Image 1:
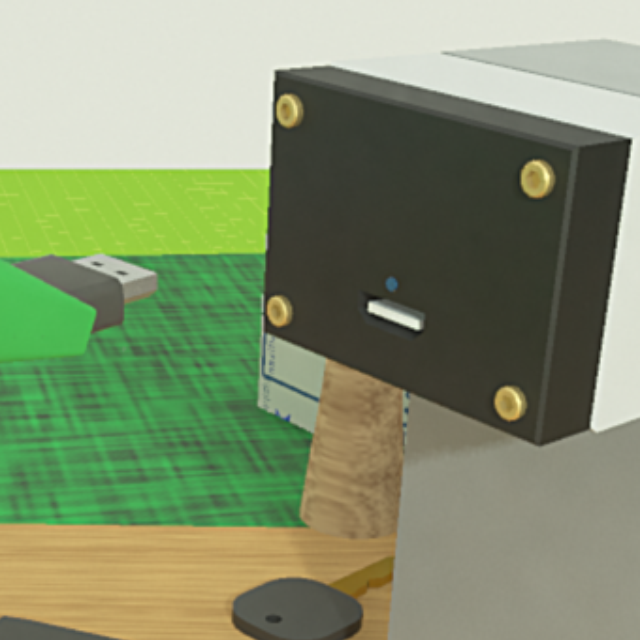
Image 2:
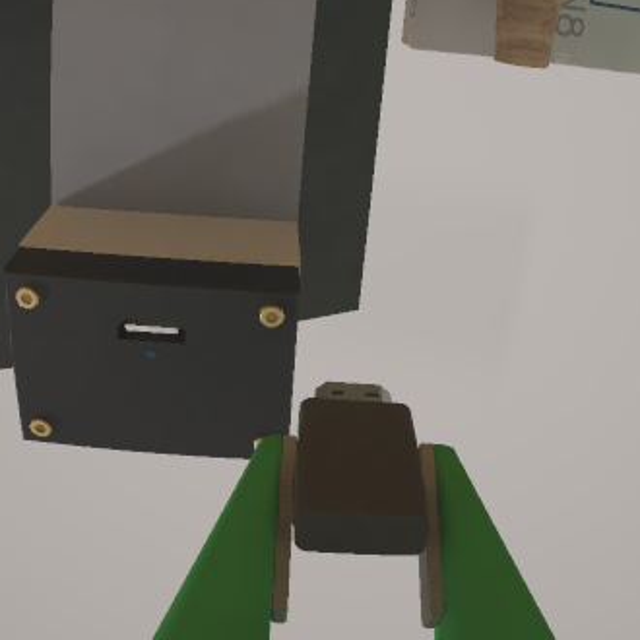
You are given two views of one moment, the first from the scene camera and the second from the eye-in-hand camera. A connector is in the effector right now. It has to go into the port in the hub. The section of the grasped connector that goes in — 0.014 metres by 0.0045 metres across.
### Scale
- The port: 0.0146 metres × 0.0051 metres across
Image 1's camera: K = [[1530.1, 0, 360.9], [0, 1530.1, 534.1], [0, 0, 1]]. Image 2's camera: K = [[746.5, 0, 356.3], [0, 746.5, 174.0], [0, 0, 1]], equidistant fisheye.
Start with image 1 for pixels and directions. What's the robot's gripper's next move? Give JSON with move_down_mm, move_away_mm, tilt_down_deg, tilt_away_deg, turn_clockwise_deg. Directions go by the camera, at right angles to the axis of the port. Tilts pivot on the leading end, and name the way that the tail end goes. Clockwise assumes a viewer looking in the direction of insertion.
{"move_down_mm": 14.8, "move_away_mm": -37.5, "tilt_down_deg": -4, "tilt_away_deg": 3, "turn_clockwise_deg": 0}
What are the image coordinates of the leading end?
[129, 276]
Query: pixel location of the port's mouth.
[389, 316]
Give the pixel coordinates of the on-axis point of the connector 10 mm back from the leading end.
[82, 289]
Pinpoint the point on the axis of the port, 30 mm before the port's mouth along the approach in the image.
[244, 351]
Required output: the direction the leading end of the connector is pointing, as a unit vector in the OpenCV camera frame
[0.66, -0.33, 0.67]
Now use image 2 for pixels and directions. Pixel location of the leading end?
[352, 392]
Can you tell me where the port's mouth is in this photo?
[151, 331]
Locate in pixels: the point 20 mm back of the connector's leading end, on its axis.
[356, 453]
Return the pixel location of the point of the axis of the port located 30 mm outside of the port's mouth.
[127, 412]
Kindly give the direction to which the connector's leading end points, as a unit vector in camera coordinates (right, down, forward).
[-0.04, -0.23, 0.97]
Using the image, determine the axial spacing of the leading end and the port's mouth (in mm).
20.6
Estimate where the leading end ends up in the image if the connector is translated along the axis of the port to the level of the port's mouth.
[342, 339]
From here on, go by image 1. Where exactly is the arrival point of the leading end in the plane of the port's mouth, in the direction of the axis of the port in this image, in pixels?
[225, 258]
